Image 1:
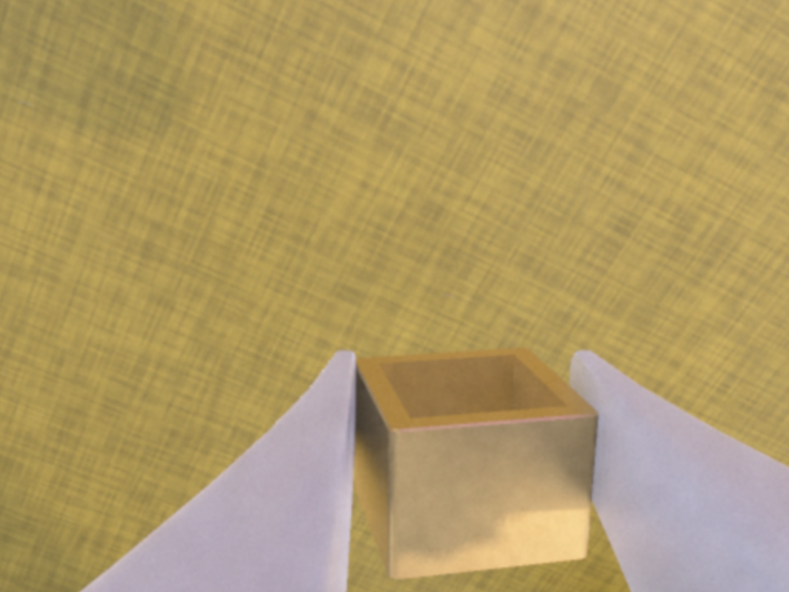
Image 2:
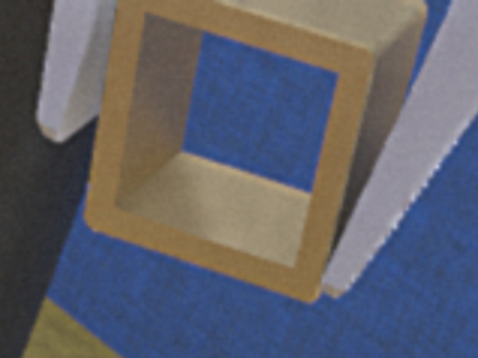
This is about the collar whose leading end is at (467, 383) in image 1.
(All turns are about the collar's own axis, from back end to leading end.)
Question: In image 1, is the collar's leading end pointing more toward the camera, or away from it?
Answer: Toward
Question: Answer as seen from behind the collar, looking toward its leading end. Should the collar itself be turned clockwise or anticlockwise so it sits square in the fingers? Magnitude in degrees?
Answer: Anticlockwise, 11 degrees
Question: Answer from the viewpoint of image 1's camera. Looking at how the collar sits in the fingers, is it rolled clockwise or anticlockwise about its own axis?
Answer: Anticlockwise
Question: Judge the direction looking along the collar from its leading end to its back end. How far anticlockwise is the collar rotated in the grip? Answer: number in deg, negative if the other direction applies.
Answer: 11
